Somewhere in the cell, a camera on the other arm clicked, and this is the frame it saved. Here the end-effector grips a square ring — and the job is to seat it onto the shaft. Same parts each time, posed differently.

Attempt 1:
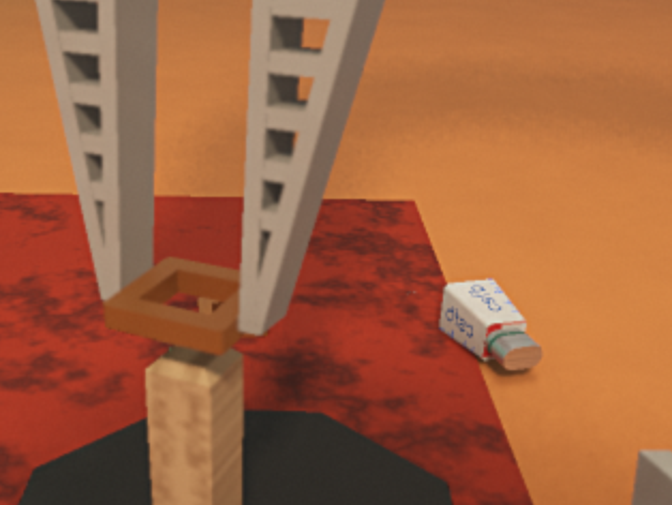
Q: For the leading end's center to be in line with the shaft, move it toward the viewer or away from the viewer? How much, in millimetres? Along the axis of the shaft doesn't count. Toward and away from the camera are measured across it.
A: 0 mm

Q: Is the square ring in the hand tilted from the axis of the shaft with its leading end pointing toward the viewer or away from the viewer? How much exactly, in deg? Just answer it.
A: 0°

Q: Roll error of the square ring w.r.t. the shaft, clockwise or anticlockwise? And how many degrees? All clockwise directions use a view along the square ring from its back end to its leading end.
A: 0°
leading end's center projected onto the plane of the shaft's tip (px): (194, 351)
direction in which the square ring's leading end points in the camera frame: [-0.01, 0.87, 0.49]
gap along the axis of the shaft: 7 mm

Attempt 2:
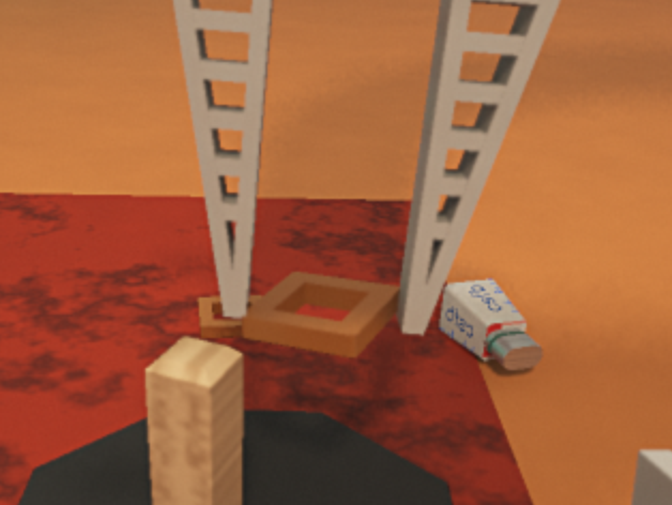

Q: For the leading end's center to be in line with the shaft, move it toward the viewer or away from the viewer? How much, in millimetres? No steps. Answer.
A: toward, 10 mm

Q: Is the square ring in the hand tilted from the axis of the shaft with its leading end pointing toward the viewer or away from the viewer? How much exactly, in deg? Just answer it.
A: toward, 2°

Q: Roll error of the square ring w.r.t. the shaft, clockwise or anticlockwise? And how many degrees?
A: clockwise, 3°
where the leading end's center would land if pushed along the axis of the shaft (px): (322, 328)
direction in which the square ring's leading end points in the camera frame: [0.06, 0.88, 0.46]
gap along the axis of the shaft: 1 mm

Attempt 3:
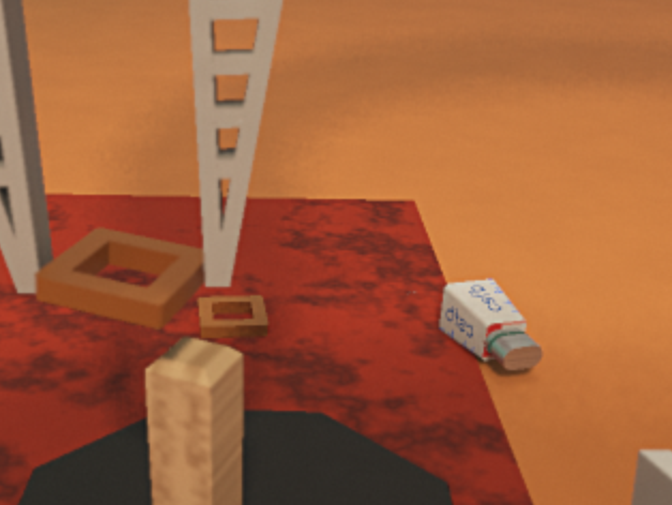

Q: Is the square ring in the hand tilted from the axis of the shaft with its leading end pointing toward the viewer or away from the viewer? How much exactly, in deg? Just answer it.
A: away, 2°

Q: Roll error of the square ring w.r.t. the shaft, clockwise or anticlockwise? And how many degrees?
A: anticlockwise, 6°
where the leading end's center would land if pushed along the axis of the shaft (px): (131, 353)
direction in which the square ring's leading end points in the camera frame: [-0.07, 0.85, 0.52]
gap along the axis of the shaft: 12 mm

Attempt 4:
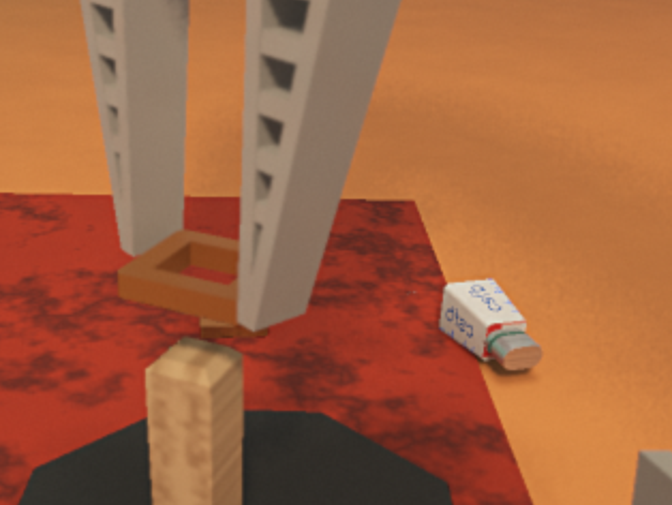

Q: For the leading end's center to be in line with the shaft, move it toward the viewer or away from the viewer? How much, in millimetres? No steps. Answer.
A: away, 1 mm

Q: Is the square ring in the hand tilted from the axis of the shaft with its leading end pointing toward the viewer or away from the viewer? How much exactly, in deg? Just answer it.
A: 0°

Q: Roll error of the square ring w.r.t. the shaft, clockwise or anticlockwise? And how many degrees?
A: anticlockwise, 1°
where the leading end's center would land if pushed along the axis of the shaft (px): (209, 355)
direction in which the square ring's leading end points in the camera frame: [-0.04, 0.87, 0.49]
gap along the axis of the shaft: 13 mm

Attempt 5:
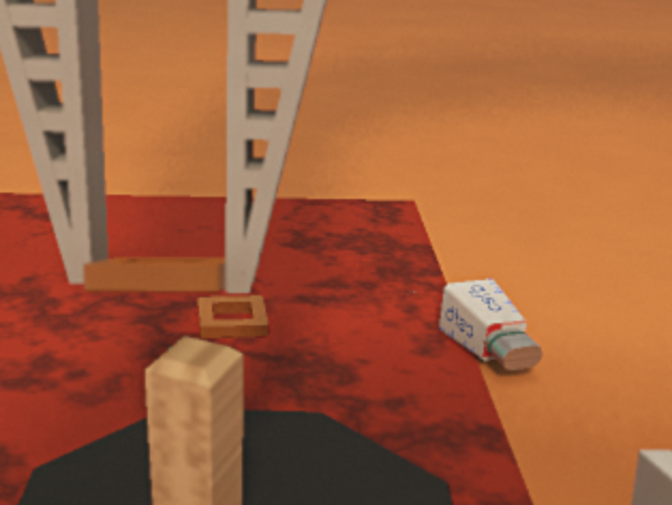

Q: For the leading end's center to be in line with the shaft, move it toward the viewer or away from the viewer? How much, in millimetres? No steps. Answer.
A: toward, 2 mm

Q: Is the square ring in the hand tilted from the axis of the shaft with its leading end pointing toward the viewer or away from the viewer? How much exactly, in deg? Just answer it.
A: toward, 20°

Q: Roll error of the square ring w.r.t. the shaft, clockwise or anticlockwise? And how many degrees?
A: anticlockwise, 18°
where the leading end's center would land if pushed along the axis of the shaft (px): (168, 346)
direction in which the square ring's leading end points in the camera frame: [0.00, 0.99, 0.16]
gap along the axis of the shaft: 11 mm

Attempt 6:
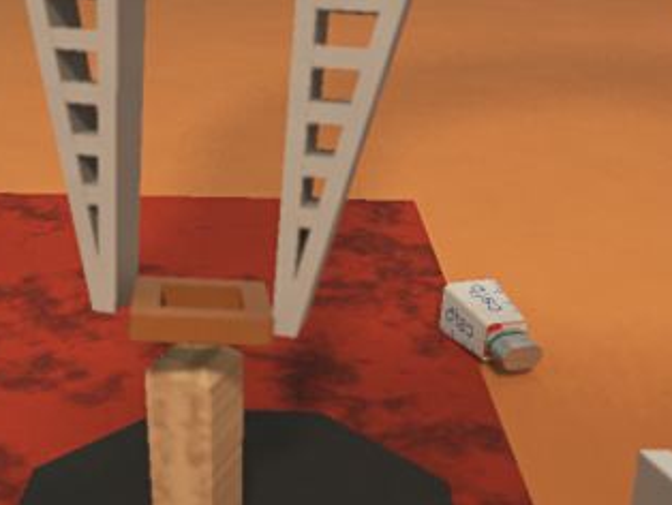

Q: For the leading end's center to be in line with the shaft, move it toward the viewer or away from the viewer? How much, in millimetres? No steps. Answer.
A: away, 5 mm

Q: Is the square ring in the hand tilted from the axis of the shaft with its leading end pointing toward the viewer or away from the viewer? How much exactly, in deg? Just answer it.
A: toward, 9°

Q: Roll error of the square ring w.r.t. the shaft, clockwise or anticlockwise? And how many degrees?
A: anticlockwise, 29°
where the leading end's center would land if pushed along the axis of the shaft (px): (201, 366)
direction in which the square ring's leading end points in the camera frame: [-0.07, 0.94, 0.35]
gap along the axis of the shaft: 8 mm

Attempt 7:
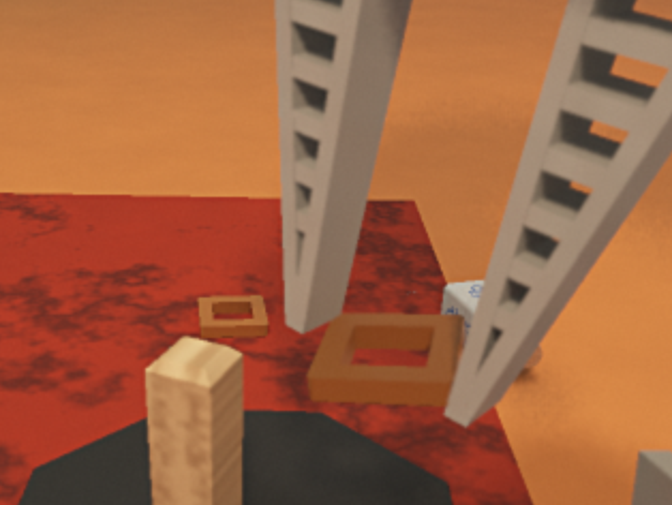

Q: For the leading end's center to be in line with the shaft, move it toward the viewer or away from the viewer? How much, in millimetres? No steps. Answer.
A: away, 9 mm

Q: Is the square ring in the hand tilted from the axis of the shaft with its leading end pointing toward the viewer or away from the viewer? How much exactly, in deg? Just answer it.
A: toward, 1°

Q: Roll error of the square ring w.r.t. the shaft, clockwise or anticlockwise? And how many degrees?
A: anticlockwise, 9°
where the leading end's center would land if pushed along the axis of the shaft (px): (388, 385)
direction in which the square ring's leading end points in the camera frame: [0.13, 0.87, 0.48]
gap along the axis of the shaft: 3 mm

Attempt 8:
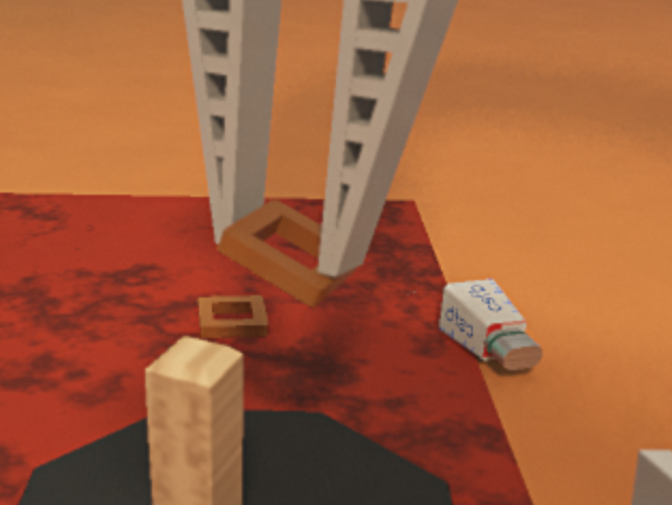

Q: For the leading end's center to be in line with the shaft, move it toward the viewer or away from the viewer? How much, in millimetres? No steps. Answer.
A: toward, 25 mm

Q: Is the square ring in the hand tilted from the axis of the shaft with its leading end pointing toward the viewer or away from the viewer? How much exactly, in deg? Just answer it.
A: away, 9°

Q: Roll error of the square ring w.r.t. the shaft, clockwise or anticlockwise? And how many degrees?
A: clockwise, 3°
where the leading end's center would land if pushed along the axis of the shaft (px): (287, 290)
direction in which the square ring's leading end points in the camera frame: [-0.32, 0.75, 0.59]
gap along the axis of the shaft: 6 mm
